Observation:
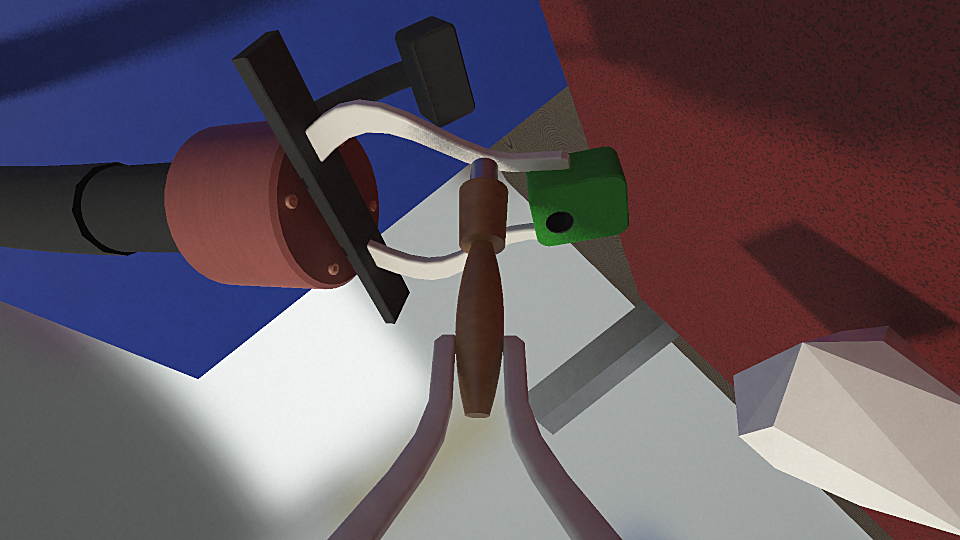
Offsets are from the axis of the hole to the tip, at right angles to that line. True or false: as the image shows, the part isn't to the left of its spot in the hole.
False
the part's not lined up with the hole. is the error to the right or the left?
to the left
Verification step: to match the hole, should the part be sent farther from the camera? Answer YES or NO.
YES
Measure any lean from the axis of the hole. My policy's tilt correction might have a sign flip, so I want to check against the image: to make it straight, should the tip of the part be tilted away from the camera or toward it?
The tip should be tilted away from the camera.
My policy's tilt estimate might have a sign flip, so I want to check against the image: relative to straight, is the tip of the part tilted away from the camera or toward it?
The tip is tilted toward the camera.
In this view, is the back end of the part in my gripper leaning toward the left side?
Yes
